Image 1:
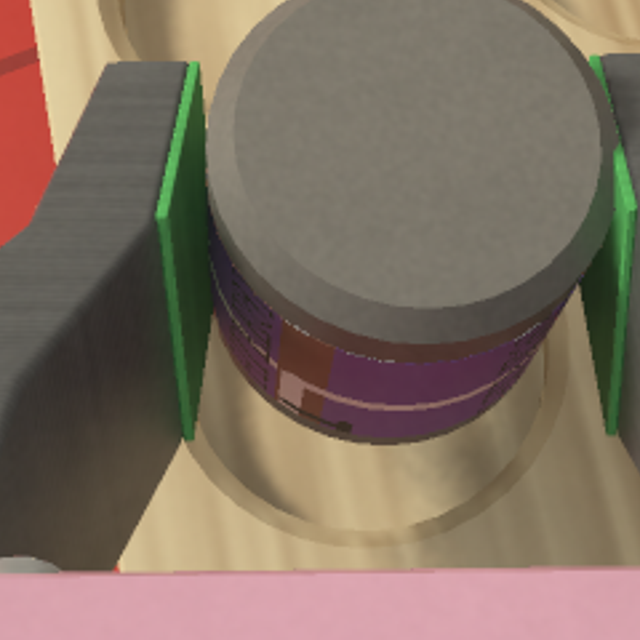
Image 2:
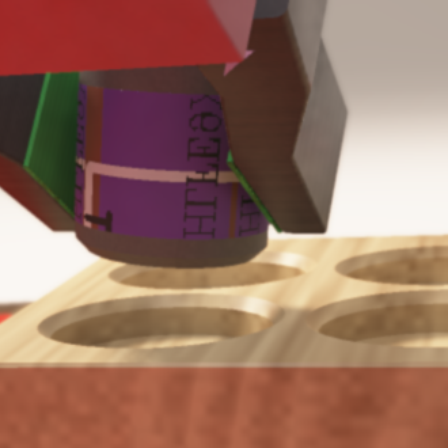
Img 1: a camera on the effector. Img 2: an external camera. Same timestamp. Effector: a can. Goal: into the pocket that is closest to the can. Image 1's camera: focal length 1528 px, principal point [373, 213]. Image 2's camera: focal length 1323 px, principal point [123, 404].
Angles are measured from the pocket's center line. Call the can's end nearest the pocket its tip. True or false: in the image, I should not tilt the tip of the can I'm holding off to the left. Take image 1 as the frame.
True
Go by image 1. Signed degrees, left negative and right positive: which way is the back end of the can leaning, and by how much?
+6°
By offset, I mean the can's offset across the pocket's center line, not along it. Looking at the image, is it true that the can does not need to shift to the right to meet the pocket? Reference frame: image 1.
Yes
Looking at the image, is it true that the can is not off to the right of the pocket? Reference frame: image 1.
No
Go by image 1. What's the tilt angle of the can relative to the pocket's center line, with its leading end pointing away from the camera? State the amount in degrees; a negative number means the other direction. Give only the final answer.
-1
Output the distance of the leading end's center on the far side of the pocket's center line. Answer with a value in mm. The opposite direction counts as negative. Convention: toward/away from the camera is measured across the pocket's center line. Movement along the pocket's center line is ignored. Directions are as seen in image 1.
2.0
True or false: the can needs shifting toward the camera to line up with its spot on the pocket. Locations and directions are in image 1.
True
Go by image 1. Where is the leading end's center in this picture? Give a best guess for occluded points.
[378, 286]
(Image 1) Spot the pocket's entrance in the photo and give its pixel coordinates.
[365, 342]
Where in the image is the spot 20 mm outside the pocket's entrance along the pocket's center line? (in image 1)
[359, 275]
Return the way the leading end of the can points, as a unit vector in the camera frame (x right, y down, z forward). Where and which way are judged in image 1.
[-0.09, 0.39, 0.92]
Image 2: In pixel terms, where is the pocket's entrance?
[160, 318]
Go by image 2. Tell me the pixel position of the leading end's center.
[170, 251]
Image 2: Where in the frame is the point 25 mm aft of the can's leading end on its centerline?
[178, 94]
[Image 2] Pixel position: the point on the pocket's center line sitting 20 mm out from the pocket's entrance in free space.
[153, 196]
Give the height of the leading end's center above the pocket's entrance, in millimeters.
10.7 mm
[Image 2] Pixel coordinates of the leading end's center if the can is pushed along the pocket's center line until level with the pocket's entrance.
[174, 316]
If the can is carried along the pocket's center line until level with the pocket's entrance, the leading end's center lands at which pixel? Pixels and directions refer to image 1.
[380, 321]
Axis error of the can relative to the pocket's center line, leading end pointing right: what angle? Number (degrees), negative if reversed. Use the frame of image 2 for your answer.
-6
